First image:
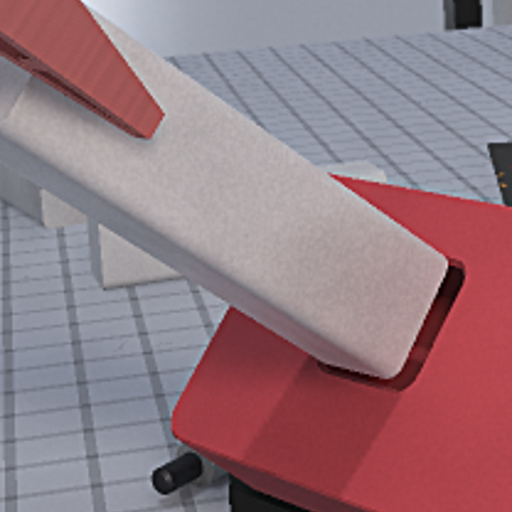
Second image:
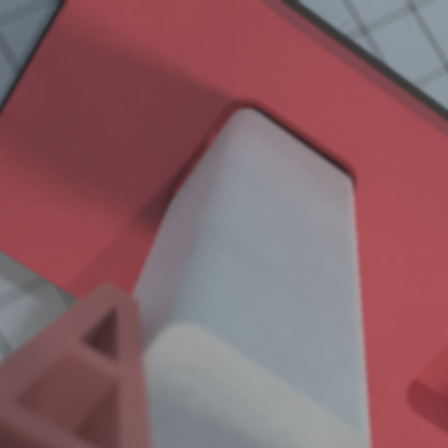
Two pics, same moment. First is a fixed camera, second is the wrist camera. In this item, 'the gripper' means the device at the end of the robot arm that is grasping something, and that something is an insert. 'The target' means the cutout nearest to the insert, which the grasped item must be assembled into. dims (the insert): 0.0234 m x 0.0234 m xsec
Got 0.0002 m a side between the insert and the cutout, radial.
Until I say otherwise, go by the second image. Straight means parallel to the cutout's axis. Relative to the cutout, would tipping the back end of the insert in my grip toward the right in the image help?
Yes
